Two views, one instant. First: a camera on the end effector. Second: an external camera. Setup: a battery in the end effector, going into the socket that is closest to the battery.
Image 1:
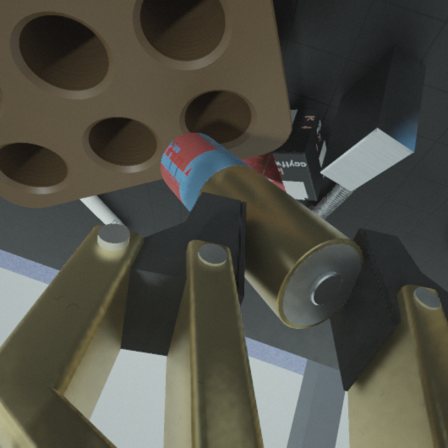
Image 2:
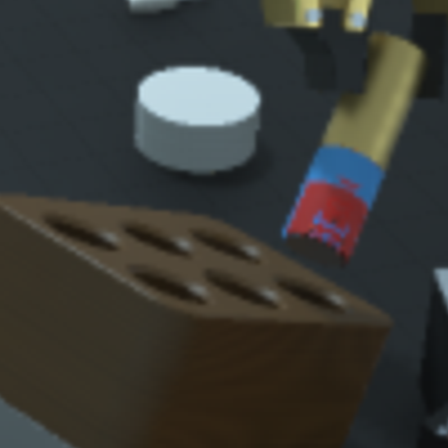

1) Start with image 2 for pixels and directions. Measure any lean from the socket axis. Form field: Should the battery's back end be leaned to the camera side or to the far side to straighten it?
The back end should be leaned 31° to the camera side.
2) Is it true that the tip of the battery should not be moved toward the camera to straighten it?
Yes
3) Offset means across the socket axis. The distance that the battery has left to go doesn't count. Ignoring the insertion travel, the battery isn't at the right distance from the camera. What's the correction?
Move it farther from the camera.
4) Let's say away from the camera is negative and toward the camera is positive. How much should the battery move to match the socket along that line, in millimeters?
-10 mm
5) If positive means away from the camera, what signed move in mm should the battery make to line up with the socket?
+10 mm
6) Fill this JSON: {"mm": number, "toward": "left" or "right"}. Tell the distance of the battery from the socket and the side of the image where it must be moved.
{"mm": 4, "toward": "right"}
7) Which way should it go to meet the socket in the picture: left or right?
Right
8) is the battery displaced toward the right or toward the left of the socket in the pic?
toward the left
